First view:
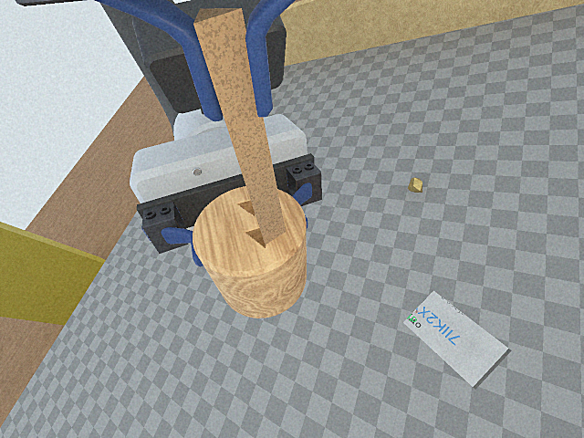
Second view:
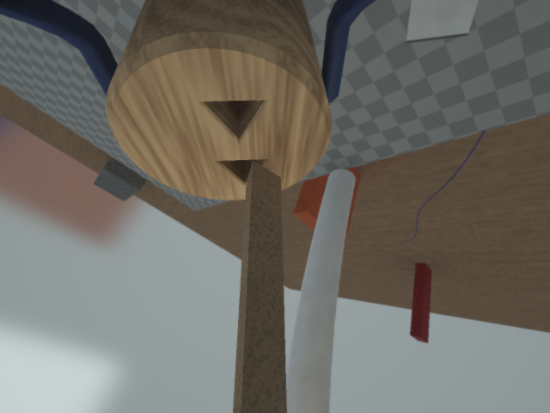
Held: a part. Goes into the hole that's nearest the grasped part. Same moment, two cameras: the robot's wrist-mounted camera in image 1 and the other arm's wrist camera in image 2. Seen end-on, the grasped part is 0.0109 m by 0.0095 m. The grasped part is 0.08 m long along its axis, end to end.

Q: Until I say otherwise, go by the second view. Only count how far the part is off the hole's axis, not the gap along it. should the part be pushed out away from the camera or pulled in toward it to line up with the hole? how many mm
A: pulled in toward the camera, 1.9 mm
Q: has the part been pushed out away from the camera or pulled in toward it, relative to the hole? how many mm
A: pushed out away from the camera, 1.9 mm
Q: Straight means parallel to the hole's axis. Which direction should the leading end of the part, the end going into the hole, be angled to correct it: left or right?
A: left
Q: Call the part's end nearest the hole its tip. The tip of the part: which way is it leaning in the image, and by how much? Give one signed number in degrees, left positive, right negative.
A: -3°
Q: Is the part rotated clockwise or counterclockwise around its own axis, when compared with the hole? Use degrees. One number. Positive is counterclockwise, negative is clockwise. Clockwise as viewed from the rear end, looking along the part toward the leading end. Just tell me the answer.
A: -43
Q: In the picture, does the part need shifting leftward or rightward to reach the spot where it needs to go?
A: It needs shifting leftward.
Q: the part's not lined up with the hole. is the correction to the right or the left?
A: to the left
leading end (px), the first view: [271, 233]
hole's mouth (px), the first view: [260, 233]
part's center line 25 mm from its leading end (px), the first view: [261, 195]
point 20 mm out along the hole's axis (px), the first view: [253, 203]
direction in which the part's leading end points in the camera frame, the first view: [0.12, 0.62, 0.77]
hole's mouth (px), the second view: [242, 169]
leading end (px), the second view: [260, 174]
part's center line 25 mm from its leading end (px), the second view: [257, 259]
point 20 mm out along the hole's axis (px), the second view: [242, 235]
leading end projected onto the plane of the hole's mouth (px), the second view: [259, 173]
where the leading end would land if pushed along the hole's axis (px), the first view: [271, 234]
